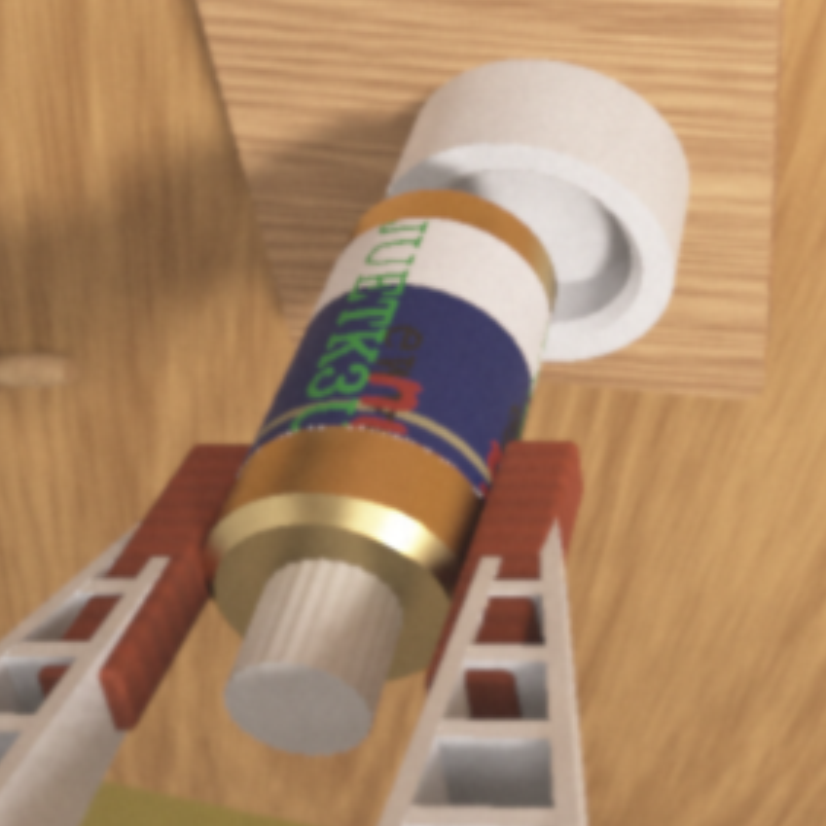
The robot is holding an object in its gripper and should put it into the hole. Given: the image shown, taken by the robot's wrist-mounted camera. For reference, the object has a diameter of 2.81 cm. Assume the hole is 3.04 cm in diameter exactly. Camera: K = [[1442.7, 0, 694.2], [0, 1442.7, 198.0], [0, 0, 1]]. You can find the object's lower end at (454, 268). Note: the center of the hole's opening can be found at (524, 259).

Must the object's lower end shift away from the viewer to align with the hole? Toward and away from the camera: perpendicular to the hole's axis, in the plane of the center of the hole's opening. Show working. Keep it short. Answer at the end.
Leading end at (454, 268), hole at (524, 259)
Gap along the axis ≈ 12.5 mm
Pushed straight in, it lands at (475, 205)
Its miss has a component of 37.4 px toward the viewer
Scale that way ≈ 5.01 px/mm
Offset = 37.4 / 5.01 = 7.5 mm
Final answer: Yes

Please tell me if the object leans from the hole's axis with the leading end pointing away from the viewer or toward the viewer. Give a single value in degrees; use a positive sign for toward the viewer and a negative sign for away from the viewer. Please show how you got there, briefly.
Leading end at (454, 268)
50 mm back along its center line: (350, 560)
If it were straight, that would be at (342, 596)
The difference has a component of 33.2 px toward the viewer
At about 5.06 px/mm, that's 33.2 / 5.06 = 6.6 mm
Its tail end leans asin(6.6 / 50) = 8° that way, so its leading end points away from the viewer
Final answer: -8

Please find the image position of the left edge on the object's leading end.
(365, 241)

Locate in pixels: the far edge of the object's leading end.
(434, 333)

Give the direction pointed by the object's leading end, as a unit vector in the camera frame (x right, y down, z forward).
[0.08, -0.57, 0.82]

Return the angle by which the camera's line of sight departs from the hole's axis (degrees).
46°

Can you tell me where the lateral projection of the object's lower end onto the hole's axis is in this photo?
(506, 323)
